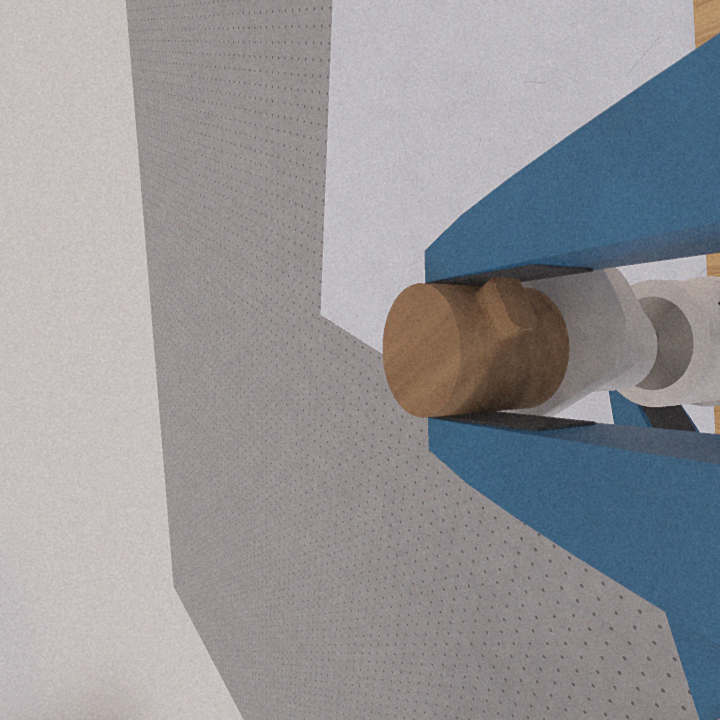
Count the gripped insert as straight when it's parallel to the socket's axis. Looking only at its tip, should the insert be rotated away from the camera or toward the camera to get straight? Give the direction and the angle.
Toward the camera, 2°
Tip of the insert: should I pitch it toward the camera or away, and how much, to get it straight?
Toward, 2°
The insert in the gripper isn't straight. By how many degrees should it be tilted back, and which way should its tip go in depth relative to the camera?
2°, tip toward the camera
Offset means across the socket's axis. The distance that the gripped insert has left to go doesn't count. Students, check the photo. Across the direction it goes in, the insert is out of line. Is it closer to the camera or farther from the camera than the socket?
Farther
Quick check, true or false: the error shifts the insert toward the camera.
False
